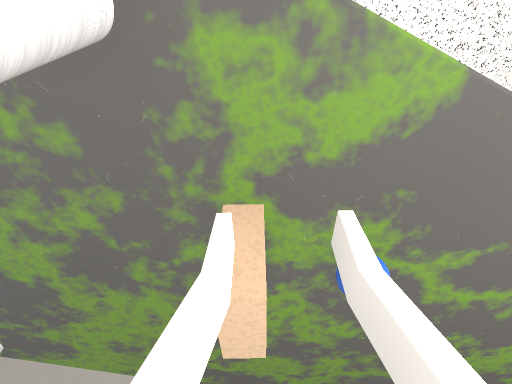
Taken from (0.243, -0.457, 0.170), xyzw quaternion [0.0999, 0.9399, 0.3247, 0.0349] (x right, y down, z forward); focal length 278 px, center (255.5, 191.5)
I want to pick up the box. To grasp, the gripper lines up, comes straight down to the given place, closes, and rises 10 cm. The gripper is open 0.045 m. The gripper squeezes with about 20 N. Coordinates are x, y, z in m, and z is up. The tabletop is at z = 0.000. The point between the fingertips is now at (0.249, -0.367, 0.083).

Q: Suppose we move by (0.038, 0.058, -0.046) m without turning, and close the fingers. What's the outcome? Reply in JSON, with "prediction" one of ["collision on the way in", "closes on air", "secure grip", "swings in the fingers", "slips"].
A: {"prediction": "secure grip"}

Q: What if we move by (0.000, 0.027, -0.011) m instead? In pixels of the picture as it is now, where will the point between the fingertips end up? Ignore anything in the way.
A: (289, 249)

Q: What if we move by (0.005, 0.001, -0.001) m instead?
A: (272, 230)

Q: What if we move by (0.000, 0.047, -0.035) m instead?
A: (290, 239)

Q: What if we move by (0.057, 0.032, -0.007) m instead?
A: (191, 274)

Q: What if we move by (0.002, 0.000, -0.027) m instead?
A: (275, 191)

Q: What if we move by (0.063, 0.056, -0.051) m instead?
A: (204, 244)

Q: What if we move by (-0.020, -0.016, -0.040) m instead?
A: (311, 145)
